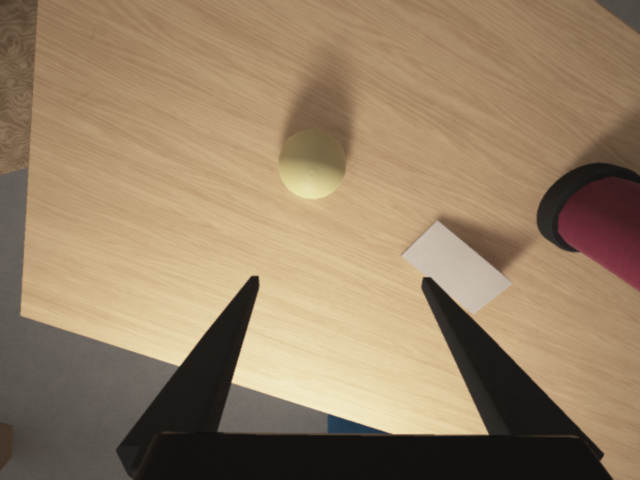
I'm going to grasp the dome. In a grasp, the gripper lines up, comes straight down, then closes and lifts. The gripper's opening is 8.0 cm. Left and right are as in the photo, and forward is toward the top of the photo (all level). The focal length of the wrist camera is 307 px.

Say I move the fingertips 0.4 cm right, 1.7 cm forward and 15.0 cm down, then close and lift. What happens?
A finger hits the dome on the way in.

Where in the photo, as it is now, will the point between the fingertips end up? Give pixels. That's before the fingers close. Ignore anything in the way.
(336, 170)

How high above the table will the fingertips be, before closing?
2.3 cm
